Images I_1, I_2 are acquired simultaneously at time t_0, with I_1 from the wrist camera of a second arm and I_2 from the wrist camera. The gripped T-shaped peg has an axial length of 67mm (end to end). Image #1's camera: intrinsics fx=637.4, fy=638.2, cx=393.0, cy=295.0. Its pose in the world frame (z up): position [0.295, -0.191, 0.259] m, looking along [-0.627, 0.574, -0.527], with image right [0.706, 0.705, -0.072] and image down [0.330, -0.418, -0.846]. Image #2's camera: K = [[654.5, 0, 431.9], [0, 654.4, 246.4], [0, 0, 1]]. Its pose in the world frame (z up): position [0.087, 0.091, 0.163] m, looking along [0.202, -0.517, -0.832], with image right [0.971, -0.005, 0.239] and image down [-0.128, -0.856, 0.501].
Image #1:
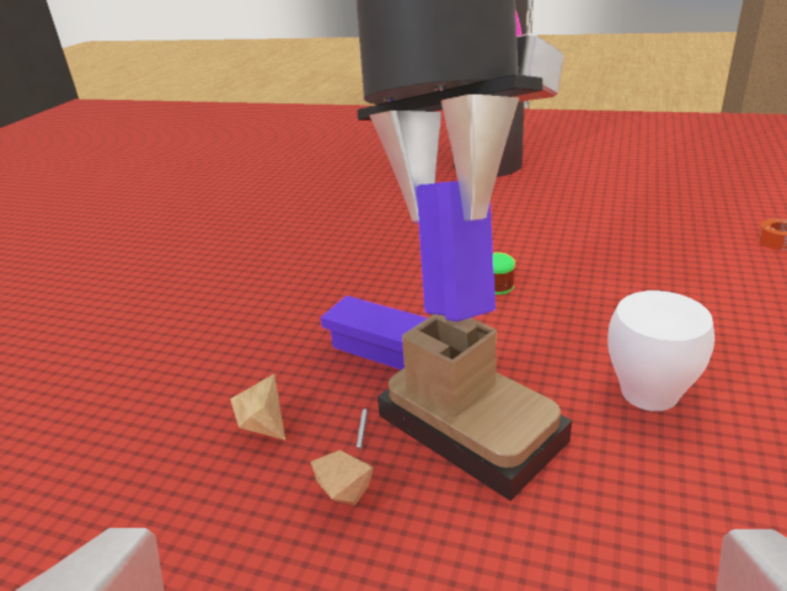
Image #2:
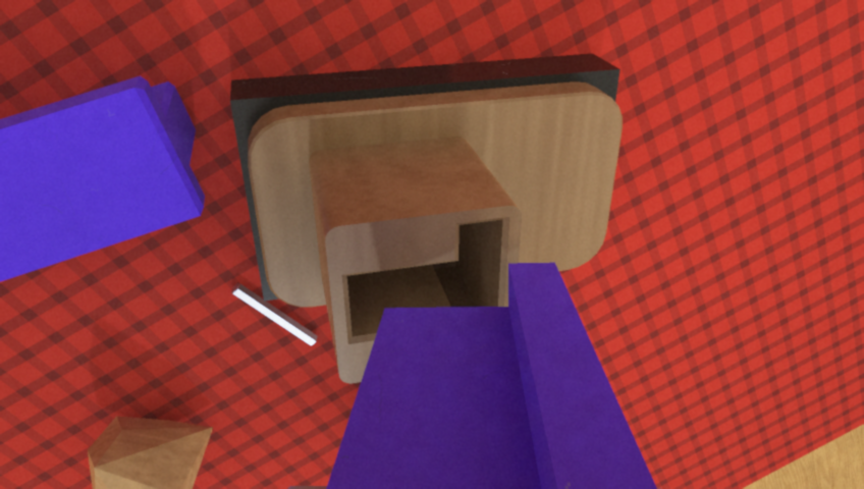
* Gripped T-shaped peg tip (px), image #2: [469, 340]
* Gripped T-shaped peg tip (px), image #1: [454, 314]
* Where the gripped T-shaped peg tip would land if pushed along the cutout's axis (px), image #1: [455, 336]
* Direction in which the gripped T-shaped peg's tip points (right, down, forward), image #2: [0.05, -0.27, 0.96]
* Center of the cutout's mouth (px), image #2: [427, 298]
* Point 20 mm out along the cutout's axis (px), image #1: [448, 301]
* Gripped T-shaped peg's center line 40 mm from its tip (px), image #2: [471, 475]
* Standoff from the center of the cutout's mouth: 14.3 mm
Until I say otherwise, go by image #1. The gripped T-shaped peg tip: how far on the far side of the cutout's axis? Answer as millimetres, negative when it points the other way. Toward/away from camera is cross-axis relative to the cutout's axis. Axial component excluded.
-2.9
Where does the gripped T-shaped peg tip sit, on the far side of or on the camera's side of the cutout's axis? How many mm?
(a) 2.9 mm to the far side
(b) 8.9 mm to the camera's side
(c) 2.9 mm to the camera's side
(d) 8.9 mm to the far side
c
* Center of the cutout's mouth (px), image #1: [449, 333]
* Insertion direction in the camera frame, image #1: [0.07, 0.85, 0.53]
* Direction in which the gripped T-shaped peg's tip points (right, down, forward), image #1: [0.07, 0.98, 0.16]
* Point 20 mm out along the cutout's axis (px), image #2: [454, 365]
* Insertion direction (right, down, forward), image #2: [-0.24, -0.50, 0.83]
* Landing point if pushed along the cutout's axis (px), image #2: [448, 295]
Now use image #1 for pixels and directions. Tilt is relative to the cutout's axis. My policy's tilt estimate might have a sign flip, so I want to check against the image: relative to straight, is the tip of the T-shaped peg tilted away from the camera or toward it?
The tip is tilted toward the camera.
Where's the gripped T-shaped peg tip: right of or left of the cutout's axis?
Right
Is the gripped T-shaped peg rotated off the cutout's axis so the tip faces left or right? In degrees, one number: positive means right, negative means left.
2
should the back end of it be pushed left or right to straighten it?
right
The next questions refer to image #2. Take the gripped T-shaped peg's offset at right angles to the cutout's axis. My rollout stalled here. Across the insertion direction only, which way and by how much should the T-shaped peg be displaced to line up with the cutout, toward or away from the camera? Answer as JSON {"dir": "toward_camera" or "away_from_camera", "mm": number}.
{"dir": "toward_camera", "mm": 1.5}
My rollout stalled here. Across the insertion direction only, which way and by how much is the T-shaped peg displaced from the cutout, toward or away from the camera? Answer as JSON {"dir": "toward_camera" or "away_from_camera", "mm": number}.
{"dir": "away_from_camera", "mm": 1.5}
